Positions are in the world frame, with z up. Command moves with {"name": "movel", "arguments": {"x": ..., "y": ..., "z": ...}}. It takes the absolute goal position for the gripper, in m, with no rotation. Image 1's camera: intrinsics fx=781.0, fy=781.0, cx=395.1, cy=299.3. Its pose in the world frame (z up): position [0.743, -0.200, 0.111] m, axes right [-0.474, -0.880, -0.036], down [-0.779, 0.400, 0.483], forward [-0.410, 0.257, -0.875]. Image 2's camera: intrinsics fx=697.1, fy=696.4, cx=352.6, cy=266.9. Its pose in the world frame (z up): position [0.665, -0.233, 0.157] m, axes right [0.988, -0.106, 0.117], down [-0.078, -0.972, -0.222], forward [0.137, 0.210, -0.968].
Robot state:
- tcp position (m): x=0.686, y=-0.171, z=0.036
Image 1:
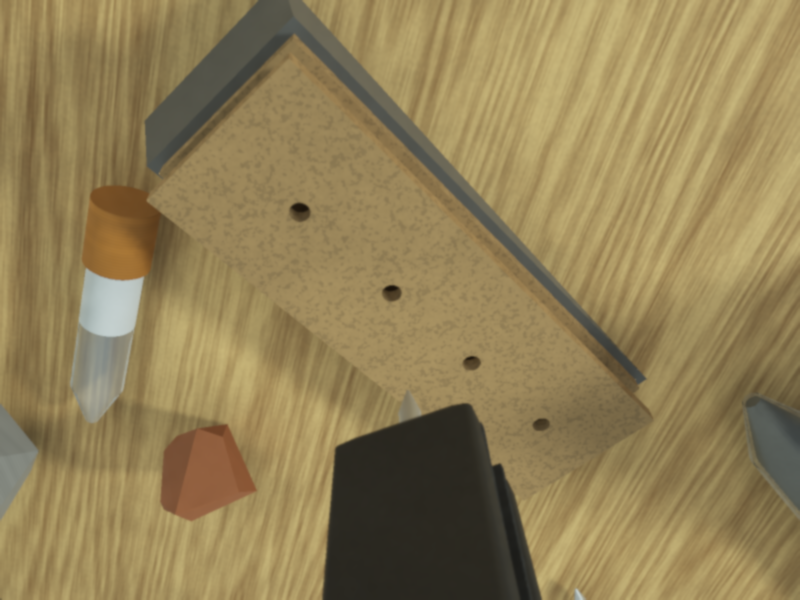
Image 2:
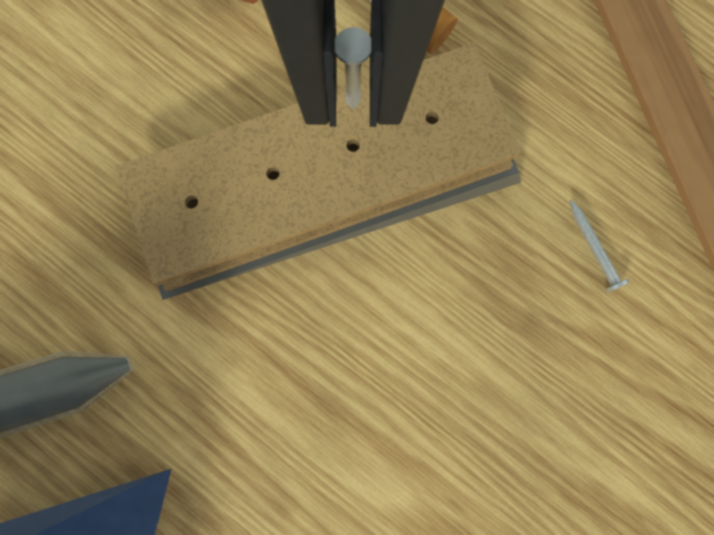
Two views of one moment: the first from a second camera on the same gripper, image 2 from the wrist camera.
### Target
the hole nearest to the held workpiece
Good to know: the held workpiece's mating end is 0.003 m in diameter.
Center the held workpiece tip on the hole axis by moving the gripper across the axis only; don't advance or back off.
{"name": "movel", "arguments": {"x": 0.686, "y": -0.170, "z": 0.036}}
